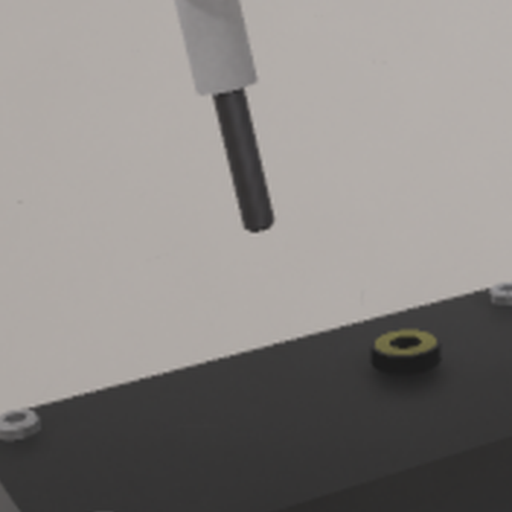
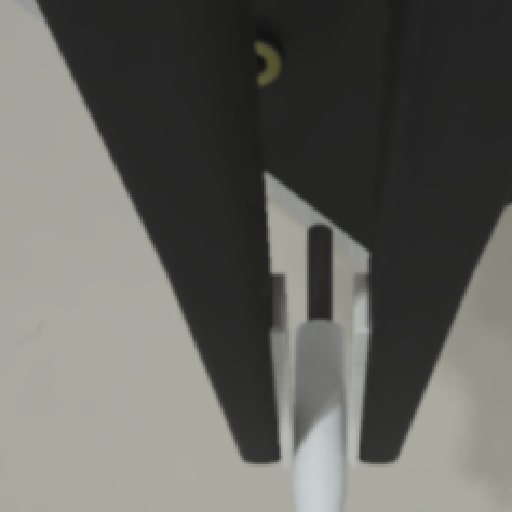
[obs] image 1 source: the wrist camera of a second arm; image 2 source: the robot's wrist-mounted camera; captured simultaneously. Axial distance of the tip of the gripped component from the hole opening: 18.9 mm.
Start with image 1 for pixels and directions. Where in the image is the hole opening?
(405, 342)
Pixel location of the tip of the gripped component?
(260, 228)
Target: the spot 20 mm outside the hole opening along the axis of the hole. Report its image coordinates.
(397, 198)
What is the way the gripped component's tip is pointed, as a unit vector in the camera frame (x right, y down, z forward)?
[0.19, 0.94, 0.30]
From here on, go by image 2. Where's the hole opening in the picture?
(253, 64)
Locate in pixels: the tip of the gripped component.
(319, 228)
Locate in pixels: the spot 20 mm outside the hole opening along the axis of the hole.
(252, 161)
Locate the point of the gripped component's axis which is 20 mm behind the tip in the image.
(319, 344)
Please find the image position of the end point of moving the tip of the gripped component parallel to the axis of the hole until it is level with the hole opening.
(316, 140)
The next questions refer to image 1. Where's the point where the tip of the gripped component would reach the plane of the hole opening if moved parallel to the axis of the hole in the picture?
(273, 368)
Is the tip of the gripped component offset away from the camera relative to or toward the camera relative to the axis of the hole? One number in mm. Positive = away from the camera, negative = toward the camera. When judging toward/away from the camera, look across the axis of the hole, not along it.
-5.1
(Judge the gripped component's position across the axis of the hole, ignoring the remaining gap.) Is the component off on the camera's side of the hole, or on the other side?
the camera's side
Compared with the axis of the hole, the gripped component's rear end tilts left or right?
Left
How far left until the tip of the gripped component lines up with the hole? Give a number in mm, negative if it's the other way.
-17.3
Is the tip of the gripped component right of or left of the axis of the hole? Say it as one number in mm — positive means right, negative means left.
-17.3
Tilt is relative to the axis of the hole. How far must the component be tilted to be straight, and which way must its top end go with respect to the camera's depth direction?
4 degrees, top end toward the camera
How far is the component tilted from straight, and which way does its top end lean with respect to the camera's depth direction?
4 degrees, top end away from the camera
